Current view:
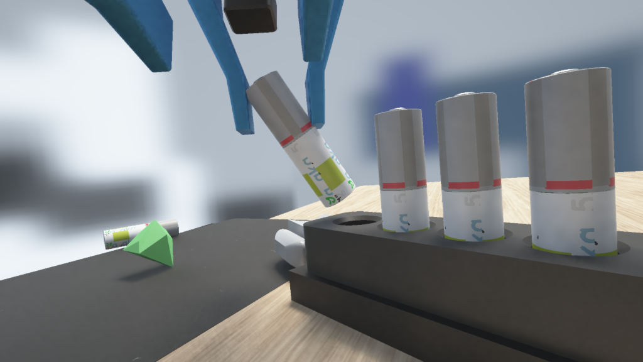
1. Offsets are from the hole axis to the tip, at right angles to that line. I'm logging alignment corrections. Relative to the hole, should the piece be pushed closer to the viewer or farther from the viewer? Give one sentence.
It should be pushed closer to the viewer.
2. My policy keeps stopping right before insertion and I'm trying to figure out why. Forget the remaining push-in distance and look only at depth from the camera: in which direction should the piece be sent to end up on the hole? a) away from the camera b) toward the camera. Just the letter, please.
b
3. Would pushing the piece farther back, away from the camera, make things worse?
Yes
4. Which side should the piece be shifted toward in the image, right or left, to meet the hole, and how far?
Right, 6.9 mm
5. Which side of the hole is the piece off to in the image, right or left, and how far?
Left, 6.9 mm
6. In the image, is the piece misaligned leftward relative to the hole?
Yes
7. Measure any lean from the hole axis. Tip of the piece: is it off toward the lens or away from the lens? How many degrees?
Away from the lens, 12°
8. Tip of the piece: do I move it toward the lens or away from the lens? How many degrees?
Toward the lens, 12°
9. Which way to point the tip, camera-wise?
Toward the camera.
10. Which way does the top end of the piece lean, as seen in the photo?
Left
